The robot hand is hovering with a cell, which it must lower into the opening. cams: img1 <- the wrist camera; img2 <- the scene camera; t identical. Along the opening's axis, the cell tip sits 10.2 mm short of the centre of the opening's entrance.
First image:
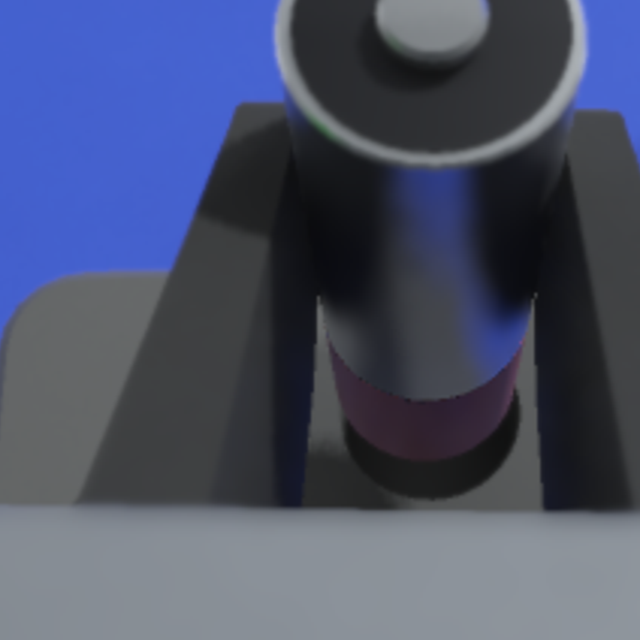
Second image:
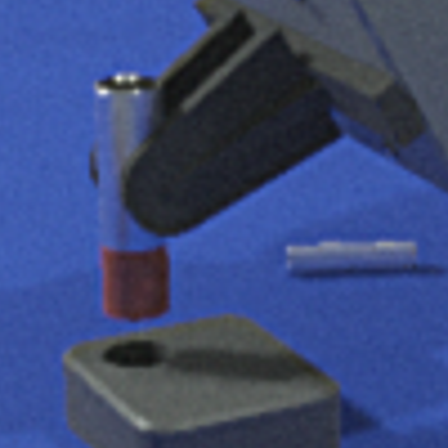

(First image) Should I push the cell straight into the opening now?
Yes. It's lined up and straight, so slide it straight in.
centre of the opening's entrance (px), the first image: (430, 410)
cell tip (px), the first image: (425, 374)
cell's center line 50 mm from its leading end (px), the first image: (432, 25)
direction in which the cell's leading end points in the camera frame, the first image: [-0.04, 0.40, 0.92]
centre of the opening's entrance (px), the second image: (138, 354)
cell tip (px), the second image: (137, 310)
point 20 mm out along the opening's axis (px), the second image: (134, 266)
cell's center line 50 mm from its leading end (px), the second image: (128, 82)
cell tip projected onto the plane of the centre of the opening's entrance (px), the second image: (139, 354)
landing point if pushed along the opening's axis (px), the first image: (424, 411)
